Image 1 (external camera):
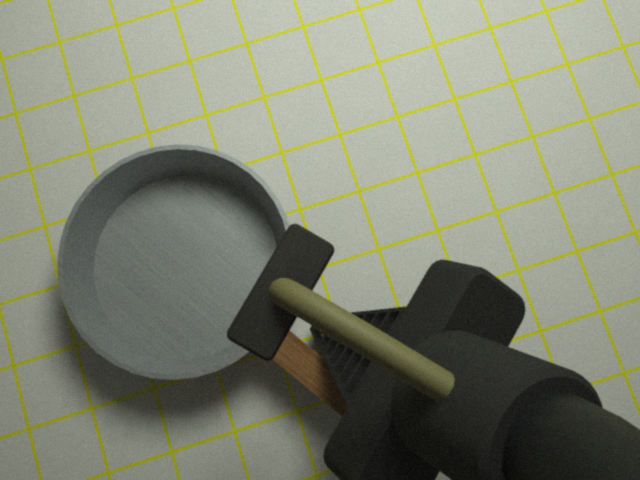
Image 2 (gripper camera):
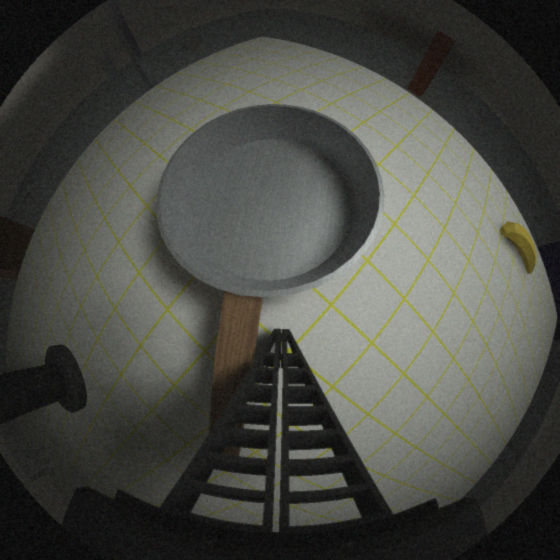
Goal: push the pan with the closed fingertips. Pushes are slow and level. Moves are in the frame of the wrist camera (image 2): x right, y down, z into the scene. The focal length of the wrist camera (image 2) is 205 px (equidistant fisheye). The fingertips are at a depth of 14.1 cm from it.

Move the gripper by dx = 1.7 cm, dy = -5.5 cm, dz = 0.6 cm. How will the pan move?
It slides, and turns counterclockwise by about 10° (seen from above).

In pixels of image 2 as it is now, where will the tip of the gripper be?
(304, 254)

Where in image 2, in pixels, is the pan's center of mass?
(266, 201)

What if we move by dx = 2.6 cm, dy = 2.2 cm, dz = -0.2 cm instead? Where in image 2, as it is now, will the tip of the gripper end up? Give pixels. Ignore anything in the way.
(317, 360)

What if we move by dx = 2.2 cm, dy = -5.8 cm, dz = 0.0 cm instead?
(313, 249)
